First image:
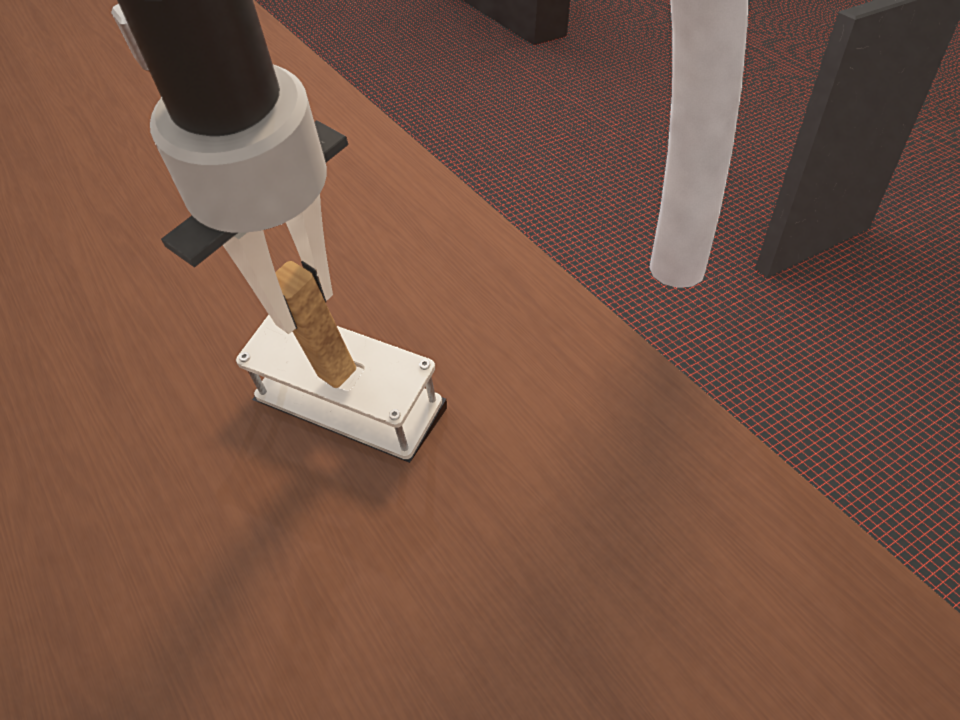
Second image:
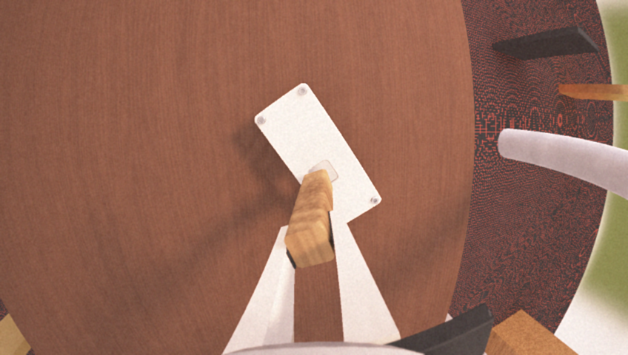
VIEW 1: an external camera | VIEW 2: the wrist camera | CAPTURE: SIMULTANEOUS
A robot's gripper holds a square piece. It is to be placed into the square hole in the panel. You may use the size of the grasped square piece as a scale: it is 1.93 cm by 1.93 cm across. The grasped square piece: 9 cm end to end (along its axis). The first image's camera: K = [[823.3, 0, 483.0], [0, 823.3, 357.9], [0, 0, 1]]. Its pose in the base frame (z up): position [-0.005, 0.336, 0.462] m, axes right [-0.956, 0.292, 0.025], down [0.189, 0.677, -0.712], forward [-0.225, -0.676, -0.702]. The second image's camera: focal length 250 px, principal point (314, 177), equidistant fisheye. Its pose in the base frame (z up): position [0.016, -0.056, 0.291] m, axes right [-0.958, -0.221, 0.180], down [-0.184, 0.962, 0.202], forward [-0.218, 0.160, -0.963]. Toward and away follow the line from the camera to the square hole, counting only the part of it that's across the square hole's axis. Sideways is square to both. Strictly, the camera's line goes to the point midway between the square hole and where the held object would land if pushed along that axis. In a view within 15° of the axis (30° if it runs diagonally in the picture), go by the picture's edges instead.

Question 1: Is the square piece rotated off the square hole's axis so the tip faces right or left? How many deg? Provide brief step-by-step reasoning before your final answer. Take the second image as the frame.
Tip at (318, 182)
50 mm back along its center line: (314, 210)
If it were straight, that would be at (320, 211)
The difference has a component of 5.7 px left
At about 1.68 px/mm, that's 5.7 / 1.68 = 3.4 mm
Its tail end leans asin(3.4 / 50) = 4° that way, so its tip points right
=> Right, 4 degrees

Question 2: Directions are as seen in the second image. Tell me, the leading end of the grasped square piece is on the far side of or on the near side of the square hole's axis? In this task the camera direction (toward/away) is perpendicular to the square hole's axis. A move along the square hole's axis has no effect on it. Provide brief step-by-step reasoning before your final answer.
The second image: tip at (318, 182), square hole at (322, 175)
The first image: tip at (336, 370), square hole at (343, 373)
Let g be the gap along the axis, d the offset away from the second image's camera, and s the offset to the right in the second image
s ≈ -4.4 mm
In the second image it looks 5.4 mm out along the axis: 0.31 g + 0.95 d + 0.03 s = 5.4
In the first image it looks 2.9 mm out along the axis: 0.59 g - 0.78 d + 0.21 s = 2.9
Solving: g = 9.9 mm, d = 2.6 mm
=> Far side

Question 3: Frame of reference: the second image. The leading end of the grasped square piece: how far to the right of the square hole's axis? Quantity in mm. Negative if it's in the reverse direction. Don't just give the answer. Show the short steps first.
Tip at (318, 182), square hole at (322, 175)
Gap along the axis ≈ 10.0 mm
Pushed straight in, it lands at (317, 178)
Its miss has a component of 5.4 px left
Scale that way ≈ 1.22 px/mm
Offset = 5.4 / 1.22 = 4.4 mm
=> -4.4

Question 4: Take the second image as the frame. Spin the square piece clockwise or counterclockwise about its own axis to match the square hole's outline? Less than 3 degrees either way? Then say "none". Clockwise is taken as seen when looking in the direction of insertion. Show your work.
Across its tip, its midline runs from (306, 186) to (329, 178)
Matched to the square hole, that would run from (308, 189) to (328, 176)
So it's rolled about 14° clockwise
=> Counterclockwise
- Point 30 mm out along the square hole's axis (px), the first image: (333, 345)
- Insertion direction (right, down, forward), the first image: [0.06, 0.57, 0.82]
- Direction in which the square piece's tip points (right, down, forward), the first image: [0.13, 0.54, 0.83]
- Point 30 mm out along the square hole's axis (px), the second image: (324, 188)
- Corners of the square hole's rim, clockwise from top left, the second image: (306, 172), (326, 159), (339, 178), (319, 190)
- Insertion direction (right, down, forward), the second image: [-0.01, -0.32, 0.95]
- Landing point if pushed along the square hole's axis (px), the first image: (340, 379)

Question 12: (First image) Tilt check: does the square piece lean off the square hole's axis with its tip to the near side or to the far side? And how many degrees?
0 degrees
